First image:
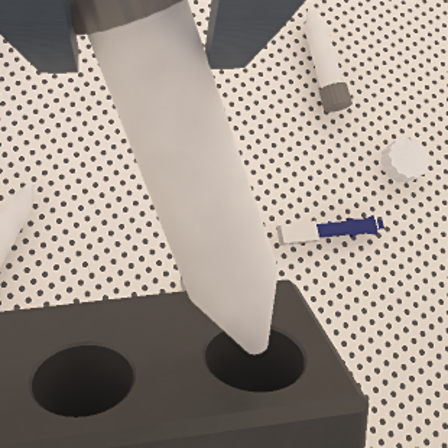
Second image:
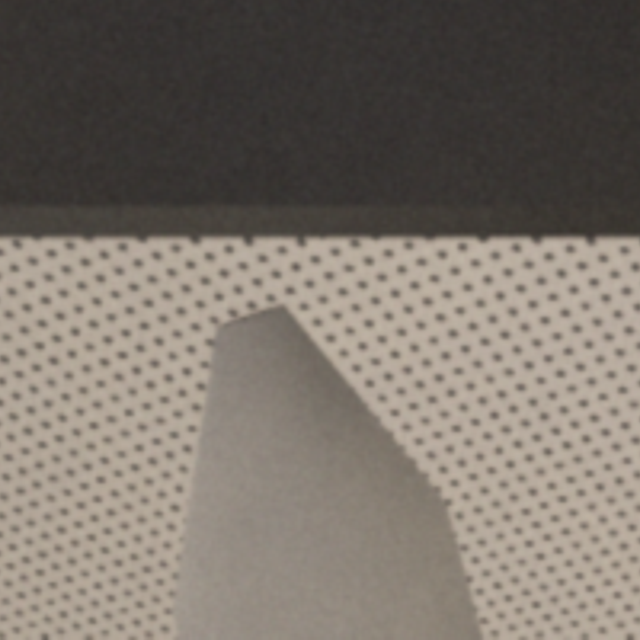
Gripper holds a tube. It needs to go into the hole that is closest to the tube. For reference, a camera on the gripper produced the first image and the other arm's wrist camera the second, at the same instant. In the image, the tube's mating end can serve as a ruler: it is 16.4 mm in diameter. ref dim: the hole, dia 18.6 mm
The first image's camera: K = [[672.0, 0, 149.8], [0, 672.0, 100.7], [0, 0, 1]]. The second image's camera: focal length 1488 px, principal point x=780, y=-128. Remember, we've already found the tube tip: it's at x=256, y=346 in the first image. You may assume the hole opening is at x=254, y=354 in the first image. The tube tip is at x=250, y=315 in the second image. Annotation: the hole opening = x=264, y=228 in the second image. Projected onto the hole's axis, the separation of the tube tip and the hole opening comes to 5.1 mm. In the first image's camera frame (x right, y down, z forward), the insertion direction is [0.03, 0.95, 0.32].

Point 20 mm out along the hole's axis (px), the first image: x=256, y=262
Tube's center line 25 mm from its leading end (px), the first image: x=214, y=229
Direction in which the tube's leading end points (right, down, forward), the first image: [0.33, 0.90, 0.28]
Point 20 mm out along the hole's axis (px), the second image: x=242, y=557
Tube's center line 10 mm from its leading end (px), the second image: x=292, y=476
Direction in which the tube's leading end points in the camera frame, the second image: [-0.30, -0.95, 0.12]
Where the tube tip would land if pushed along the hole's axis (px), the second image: x=256, y=231
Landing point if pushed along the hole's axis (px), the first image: x=256, y=369
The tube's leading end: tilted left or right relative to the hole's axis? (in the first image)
Right
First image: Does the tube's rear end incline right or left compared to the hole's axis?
Left
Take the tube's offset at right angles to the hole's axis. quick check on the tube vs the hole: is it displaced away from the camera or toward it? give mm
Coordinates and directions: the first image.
toward the camera, 4.0 mm
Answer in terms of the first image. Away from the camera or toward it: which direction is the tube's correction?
Away from the camera.
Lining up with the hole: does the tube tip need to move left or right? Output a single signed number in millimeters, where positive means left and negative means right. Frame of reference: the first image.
0.4
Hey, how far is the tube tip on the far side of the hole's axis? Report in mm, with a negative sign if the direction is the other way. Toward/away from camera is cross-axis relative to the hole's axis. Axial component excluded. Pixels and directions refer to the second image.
-4.0
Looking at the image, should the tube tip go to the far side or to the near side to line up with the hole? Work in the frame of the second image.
Far side
